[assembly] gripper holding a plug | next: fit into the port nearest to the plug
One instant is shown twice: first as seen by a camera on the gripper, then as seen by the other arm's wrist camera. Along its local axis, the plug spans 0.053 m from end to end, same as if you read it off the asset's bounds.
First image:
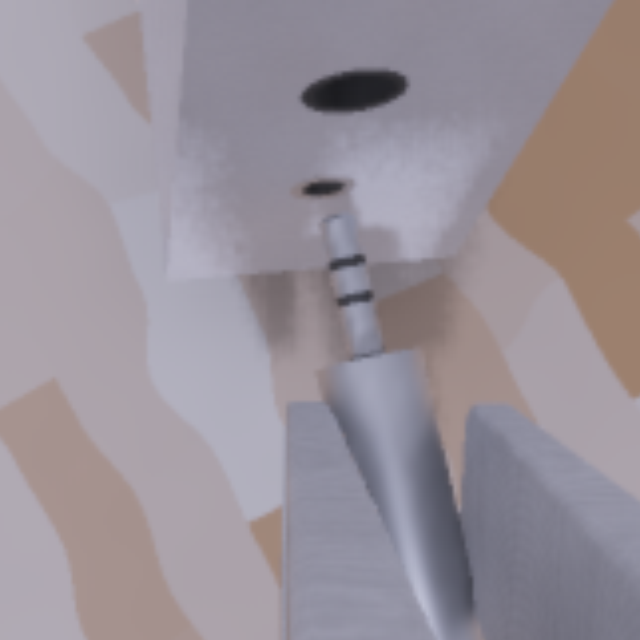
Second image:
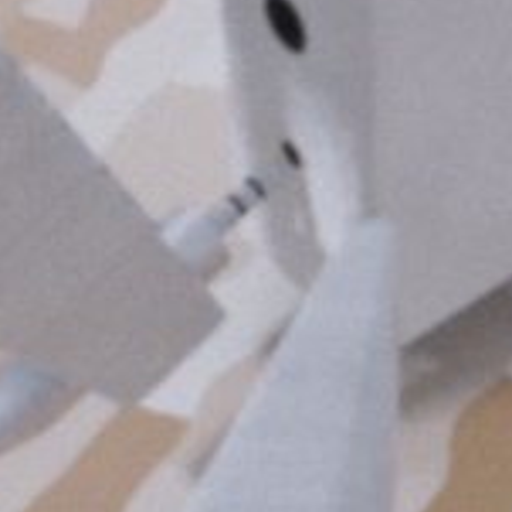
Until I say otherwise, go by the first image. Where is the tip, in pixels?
(336, 215)
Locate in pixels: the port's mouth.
(323, 187)
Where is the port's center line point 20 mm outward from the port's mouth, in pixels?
(348, 390)
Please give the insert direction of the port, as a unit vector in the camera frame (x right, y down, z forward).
[-0.09, -0.96, 0.25]
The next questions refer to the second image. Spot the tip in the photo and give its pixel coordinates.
(278, 167)
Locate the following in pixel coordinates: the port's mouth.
(292, 154)
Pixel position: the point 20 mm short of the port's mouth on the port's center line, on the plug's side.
(169, 223)
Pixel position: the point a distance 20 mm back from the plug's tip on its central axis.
(170, 264)
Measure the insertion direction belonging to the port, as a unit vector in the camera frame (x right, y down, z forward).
[0.77, -0.44, 0.46]
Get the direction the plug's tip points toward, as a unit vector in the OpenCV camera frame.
[0.68, -0.62, 0.40]
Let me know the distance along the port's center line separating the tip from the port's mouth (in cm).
0.29
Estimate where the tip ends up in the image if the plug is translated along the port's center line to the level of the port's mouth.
(296, 157)
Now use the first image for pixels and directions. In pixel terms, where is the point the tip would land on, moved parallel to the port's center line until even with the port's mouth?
(332, 186)
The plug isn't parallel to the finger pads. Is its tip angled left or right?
Left
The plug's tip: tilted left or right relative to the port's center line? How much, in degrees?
5 degrees left
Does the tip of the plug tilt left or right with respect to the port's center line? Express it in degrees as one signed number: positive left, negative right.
5
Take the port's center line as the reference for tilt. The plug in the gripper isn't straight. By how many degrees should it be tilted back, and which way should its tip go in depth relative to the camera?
11°, tip away from the camera
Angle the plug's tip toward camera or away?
away
